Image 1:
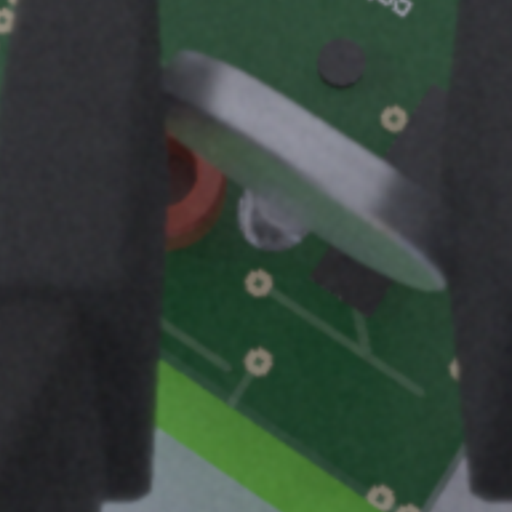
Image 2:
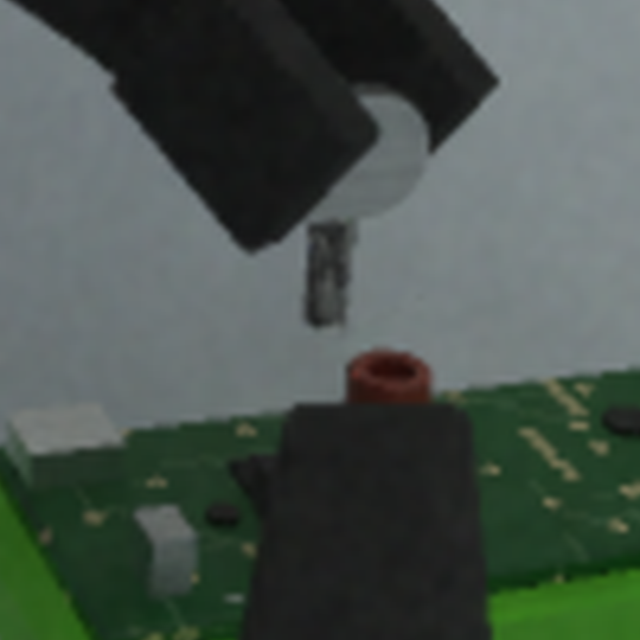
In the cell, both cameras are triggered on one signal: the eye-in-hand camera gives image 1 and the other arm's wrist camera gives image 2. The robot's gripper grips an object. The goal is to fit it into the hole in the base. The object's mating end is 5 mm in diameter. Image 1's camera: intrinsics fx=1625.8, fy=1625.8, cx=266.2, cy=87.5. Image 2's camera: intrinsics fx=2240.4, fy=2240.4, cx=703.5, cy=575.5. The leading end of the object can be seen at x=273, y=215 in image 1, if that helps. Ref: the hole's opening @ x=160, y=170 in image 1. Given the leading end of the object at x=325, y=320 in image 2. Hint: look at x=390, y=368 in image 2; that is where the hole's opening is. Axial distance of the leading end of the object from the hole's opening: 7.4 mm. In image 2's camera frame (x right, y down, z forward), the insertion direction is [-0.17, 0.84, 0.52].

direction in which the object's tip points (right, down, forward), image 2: [-0.15, 0.81, 0.56]
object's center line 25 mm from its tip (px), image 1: x=316, y=158
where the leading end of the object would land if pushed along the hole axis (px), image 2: x=320, y=380
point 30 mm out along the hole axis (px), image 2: x=417, y=116
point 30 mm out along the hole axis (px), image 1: x=144, y=91
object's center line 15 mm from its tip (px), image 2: x=333, y=194
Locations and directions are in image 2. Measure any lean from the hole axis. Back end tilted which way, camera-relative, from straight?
Toward the camera.
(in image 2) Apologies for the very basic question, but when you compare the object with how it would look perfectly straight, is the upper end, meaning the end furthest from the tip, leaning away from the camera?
No
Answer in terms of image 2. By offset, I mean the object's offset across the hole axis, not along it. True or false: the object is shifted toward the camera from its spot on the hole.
True
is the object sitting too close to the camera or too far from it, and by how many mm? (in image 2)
too close to the camera, 4.8 mm
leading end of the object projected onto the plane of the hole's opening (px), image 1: x=269, y=227
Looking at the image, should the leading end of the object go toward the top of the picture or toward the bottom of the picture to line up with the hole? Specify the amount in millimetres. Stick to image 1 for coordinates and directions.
up, 4.1 mm
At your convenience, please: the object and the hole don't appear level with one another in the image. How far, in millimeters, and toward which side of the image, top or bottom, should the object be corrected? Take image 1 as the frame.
Toward the top, 4.1 mm
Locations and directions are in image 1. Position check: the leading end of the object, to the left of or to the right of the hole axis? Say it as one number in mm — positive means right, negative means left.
+7.9
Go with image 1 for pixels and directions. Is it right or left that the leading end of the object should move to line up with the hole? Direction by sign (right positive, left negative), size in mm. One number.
-7.9
